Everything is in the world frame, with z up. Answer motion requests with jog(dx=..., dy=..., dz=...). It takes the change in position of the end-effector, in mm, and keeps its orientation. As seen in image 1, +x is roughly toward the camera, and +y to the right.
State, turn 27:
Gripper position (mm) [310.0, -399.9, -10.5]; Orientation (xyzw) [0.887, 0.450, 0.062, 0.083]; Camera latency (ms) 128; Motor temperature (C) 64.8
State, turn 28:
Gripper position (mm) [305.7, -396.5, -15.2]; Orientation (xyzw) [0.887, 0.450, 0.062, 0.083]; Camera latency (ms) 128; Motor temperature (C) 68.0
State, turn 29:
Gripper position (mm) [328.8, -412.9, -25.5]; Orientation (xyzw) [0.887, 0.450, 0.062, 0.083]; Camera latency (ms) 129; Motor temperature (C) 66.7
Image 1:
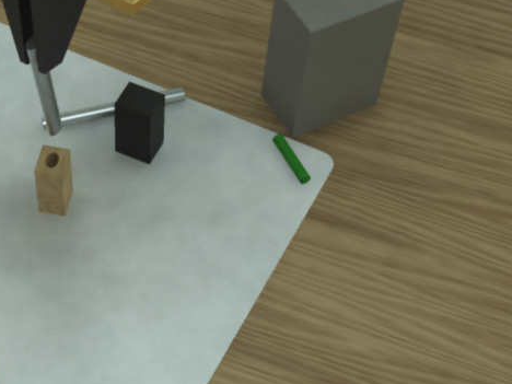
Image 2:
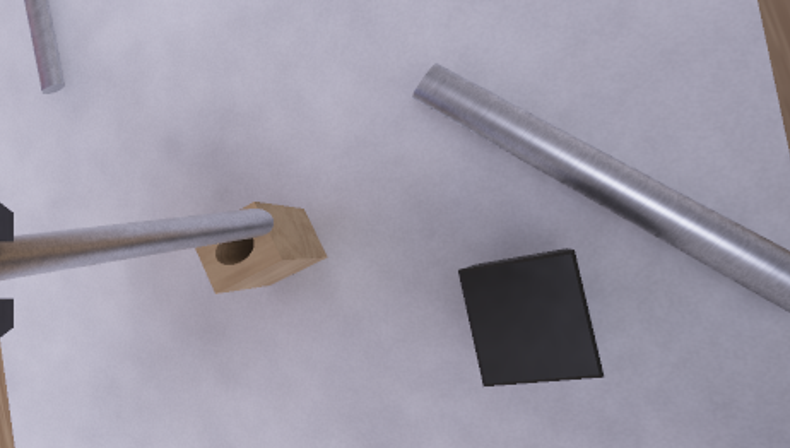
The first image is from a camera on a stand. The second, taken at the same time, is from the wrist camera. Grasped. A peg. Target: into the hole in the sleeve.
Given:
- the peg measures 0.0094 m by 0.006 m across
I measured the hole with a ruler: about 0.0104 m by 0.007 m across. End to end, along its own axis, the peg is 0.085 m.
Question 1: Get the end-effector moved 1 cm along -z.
jog(dx=0.0, dy=0.0, dz=-10.0)
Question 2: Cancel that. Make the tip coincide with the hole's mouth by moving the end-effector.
jog(dx=11.2, dy=-1.6, dz=-12.2)
